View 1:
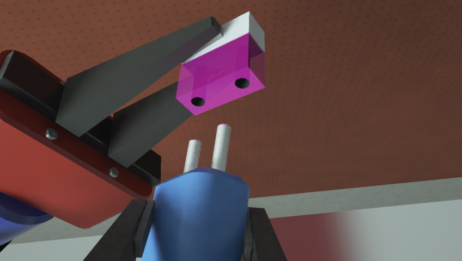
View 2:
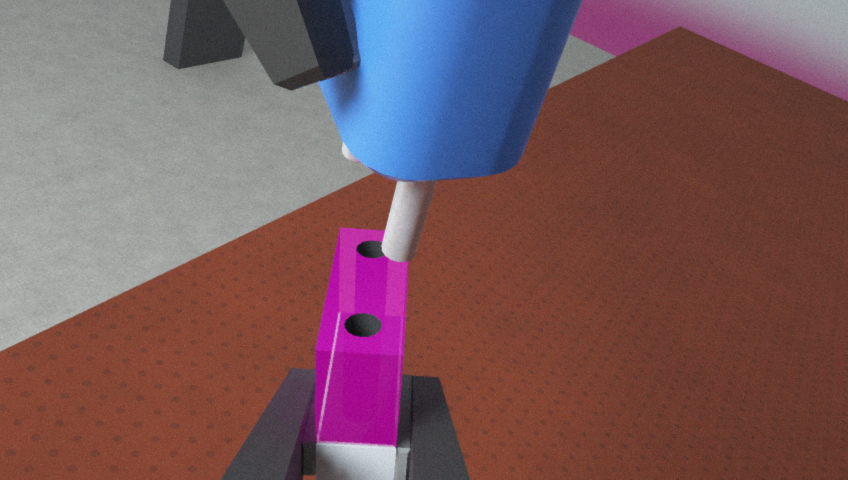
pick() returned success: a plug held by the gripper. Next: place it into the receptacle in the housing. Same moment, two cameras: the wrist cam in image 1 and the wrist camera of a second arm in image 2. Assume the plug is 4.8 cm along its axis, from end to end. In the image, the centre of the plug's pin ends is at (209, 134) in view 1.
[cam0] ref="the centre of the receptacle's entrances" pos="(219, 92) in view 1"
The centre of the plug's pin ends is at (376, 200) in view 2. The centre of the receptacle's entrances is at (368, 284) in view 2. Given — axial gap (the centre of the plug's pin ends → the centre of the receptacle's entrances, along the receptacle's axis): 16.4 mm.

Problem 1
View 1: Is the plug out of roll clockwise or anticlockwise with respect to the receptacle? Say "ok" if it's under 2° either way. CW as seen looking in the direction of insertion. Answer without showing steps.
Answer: Anticlockwise
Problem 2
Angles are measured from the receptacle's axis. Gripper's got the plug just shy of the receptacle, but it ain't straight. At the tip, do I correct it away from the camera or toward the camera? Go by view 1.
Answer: Away
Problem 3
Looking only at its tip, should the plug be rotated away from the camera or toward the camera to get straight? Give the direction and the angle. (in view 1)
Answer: Away from the camera, 13°
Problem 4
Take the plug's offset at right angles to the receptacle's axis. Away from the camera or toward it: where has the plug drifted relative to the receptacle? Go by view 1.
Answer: Away from it
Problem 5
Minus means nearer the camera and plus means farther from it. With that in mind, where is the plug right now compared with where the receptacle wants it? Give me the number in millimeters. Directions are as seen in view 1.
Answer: +2.7 mm
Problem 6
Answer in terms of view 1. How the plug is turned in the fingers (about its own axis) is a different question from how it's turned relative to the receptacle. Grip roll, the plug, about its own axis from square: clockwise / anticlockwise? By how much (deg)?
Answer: Clockwise, 30°
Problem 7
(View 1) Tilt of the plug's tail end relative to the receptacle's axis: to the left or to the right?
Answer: Left
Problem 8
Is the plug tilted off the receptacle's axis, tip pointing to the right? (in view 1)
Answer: Yes
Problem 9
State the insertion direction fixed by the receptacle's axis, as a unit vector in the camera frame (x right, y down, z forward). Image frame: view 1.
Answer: [0.04, -0.80, 0.60]
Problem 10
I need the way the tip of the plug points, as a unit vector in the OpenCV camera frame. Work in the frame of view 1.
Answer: [0.13, -0.91, 0.40]
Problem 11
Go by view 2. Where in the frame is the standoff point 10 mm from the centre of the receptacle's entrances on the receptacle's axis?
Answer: (370, 227)
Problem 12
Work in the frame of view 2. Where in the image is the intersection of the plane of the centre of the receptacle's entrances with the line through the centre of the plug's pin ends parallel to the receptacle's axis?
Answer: (371, 298)
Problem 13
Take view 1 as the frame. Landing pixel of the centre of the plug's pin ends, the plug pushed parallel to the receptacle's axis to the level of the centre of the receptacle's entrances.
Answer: (212, 97)
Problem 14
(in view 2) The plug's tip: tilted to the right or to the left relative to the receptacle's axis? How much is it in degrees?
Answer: Left, 7°
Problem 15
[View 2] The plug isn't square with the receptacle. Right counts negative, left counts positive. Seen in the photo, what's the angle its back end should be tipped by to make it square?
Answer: 7°
